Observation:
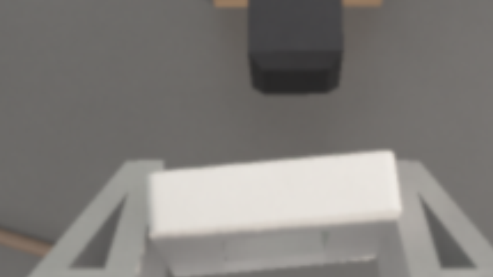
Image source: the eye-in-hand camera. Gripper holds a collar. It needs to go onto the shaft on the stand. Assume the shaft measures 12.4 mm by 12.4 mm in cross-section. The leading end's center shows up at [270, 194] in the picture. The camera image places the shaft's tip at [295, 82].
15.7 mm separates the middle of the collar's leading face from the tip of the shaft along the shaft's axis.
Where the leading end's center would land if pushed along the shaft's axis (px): [270, 82]
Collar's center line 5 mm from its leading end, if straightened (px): [270, 231]

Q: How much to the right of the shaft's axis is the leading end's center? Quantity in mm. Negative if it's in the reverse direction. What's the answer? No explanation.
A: -3.4

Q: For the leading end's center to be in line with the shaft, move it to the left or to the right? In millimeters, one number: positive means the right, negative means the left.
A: +3.4

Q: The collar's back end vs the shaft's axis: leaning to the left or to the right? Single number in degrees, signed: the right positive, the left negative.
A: +6

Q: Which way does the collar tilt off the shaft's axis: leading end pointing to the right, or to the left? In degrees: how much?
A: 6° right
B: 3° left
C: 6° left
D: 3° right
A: C
